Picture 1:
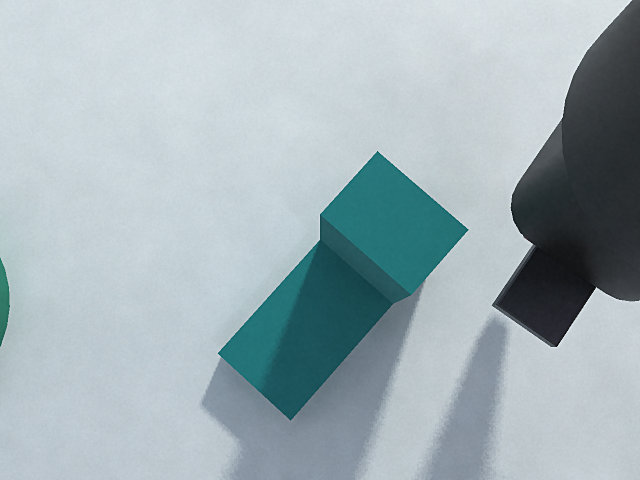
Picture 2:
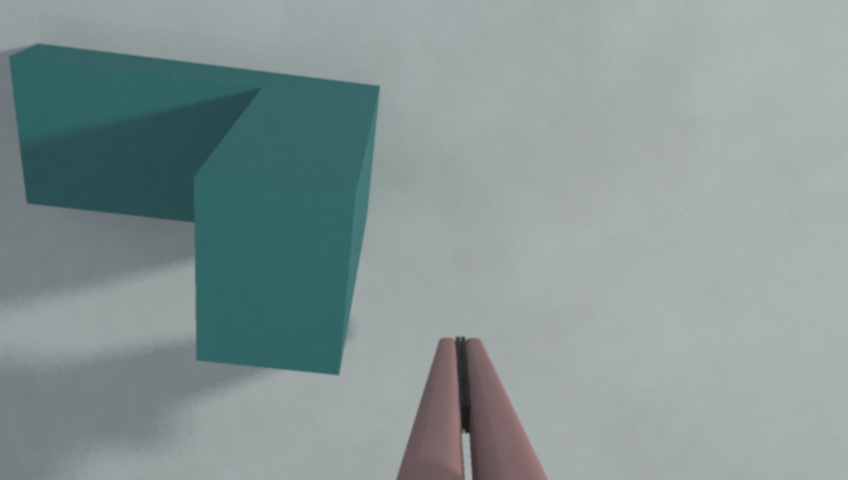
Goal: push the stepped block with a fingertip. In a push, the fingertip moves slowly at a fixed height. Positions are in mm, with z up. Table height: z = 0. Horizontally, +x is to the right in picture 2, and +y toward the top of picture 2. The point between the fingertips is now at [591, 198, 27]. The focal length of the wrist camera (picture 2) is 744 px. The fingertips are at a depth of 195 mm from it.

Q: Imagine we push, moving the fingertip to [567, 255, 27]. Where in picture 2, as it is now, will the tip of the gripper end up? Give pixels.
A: [358, 141]

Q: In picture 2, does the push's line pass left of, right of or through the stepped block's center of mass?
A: Right of it

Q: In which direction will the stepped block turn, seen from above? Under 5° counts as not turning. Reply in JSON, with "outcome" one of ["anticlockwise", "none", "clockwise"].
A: {"outcome": "anticlockwise"}

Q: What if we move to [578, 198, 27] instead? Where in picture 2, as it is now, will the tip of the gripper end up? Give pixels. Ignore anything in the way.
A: [408, 348]

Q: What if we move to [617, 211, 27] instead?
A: [560, 305]
